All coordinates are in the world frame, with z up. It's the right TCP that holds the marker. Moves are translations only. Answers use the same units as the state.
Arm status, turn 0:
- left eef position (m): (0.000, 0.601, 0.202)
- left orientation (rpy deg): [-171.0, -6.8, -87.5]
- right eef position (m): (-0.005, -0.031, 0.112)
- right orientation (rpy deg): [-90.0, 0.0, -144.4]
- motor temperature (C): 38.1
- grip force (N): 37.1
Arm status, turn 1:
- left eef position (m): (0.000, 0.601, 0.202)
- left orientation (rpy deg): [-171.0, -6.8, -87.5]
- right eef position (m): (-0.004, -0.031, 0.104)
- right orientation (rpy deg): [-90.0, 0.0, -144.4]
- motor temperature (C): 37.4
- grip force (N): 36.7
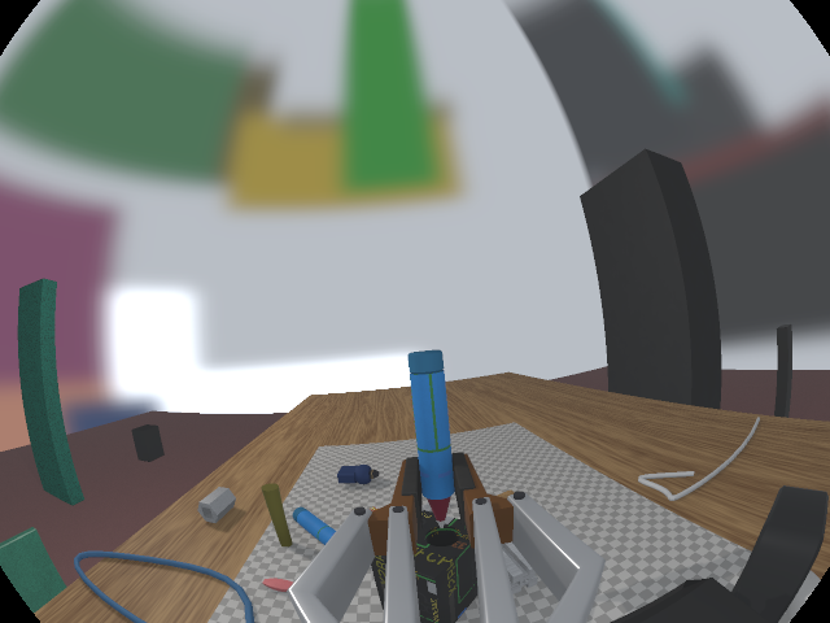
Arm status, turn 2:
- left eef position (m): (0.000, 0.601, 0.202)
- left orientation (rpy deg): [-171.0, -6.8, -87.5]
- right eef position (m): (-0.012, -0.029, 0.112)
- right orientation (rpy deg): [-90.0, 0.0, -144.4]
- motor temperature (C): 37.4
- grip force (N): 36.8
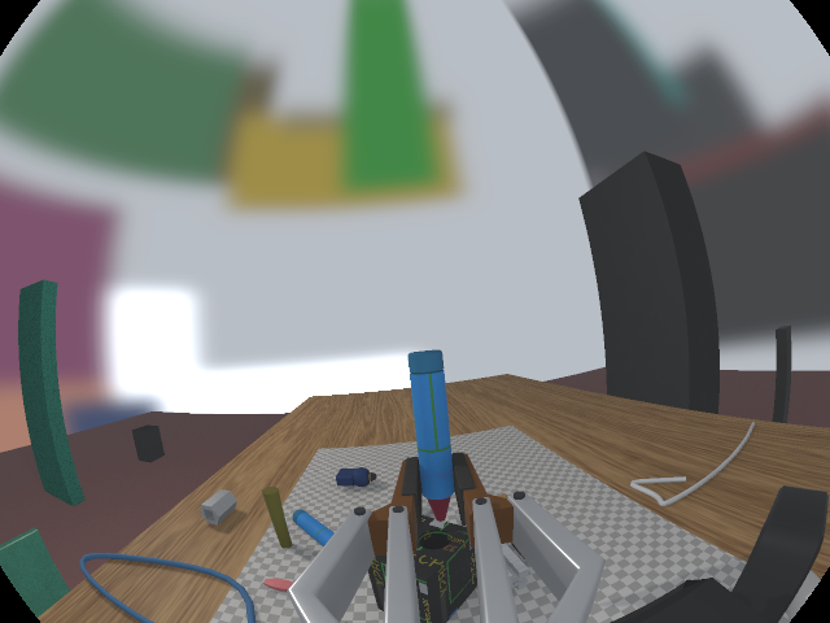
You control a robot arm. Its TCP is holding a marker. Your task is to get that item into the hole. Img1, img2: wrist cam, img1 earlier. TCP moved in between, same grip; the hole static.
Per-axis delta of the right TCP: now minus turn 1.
(-0.008, 0.002, 0.008)

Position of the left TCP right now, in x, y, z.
(0.000, 0.601, 0.202)
